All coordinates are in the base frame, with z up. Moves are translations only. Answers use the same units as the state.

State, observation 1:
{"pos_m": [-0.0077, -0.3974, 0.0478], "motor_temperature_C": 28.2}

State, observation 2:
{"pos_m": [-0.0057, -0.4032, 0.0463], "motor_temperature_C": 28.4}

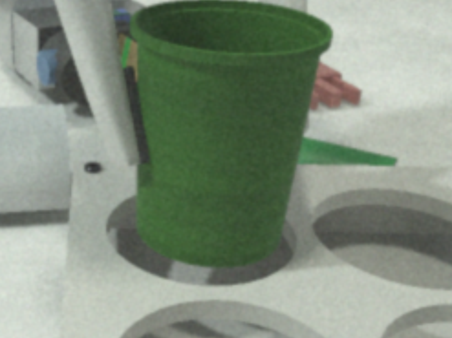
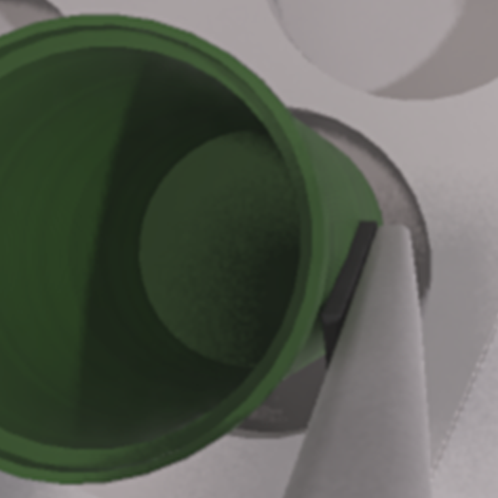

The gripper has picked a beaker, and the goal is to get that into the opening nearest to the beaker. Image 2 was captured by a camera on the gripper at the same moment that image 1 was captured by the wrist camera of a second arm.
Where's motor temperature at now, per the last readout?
28.4 C
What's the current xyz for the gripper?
[-0.0057, -0.4032, 0.0463]
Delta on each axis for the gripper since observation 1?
[0.0020, -0.0058, -0.0015]
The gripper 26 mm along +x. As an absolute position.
[0.0203, -0.4032, 0.0463]
